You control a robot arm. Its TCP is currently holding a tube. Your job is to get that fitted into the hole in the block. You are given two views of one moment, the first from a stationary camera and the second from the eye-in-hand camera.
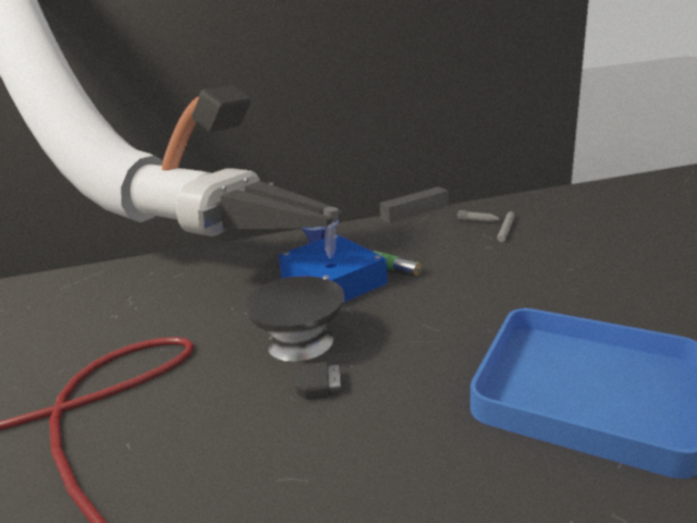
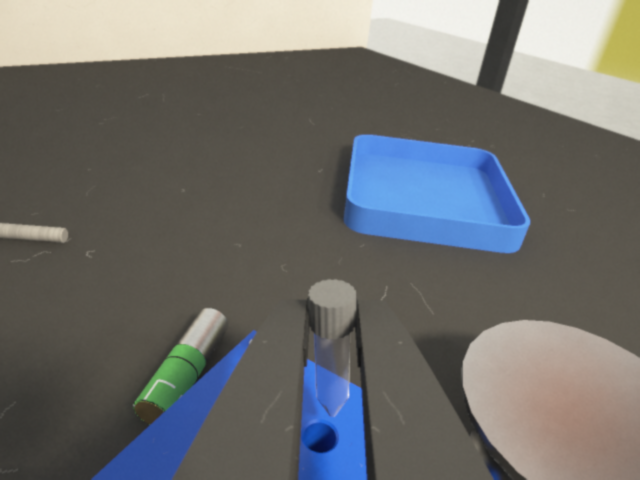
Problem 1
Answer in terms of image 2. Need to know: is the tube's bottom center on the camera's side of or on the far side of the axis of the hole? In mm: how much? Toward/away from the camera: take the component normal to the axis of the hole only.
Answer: 2.0 mm to the far side
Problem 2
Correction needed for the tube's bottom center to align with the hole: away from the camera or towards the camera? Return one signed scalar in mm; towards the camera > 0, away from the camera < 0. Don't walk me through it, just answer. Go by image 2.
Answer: 2.0
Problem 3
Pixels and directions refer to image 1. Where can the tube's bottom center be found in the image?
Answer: [330, 257]
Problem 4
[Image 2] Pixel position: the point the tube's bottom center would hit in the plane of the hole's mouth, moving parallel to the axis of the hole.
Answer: [329, 431]
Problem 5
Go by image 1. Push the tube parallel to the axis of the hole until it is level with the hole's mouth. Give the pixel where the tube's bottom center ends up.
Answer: [331, 266]
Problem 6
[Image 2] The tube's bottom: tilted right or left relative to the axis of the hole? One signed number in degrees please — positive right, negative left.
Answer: 7
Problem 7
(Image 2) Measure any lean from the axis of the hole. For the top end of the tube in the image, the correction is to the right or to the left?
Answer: right
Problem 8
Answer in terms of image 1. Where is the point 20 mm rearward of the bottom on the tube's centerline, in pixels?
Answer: [330, 236]
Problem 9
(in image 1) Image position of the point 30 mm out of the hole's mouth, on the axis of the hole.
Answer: [327, 234]
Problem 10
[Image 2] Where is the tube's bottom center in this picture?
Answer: [332, 413]
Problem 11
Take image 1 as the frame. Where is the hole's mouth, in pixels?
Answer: [331, 265]
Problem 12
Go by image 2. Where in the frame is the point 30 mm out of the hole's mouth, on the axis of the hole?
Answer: [330, 369]
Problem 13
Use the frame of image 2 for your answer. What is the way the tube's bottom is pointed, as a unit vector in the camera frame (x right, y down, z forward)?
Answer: [0.01, 0.87, 0.50]
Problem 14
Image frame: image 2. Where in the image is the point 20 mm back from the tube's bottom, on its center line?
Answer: [332, 364]
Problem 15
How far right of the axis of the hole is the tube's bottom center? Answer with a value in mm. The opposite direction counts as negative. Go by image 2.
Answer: 2.6
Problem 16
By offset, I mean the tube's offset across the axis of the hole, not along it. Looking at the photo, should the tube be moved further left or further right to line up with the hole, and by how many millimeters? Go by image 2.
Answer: Further left, 2.6 mm
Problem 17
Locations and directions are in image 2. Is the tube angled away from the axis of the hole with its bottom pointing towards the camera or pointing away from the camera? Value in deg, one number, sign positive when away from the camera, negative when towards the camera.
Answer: -3
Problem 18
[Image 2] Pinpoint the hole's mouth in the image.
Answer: [320, 435]
